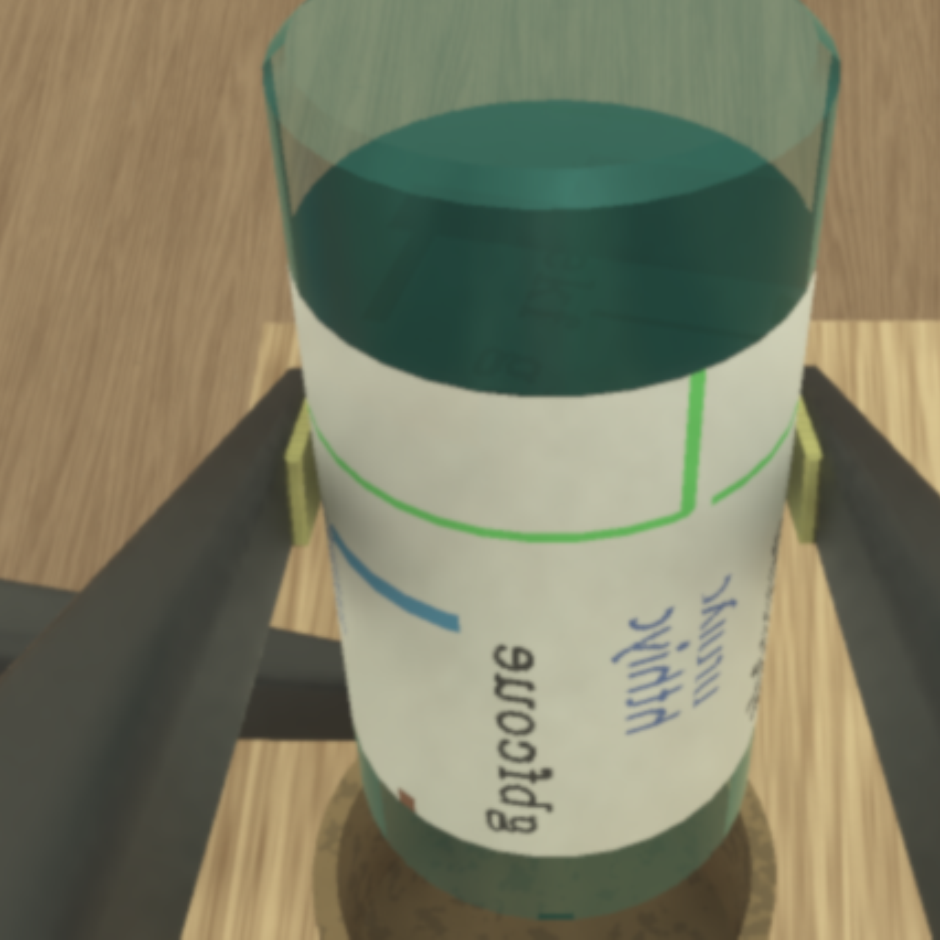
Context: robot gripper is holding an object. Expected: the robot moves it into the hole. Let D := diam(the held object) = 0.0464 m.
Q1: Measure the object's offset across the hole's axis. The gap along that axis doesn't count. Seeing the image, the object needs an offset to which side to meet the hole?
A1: The left
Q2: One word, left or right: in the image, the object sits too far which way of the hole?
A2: right
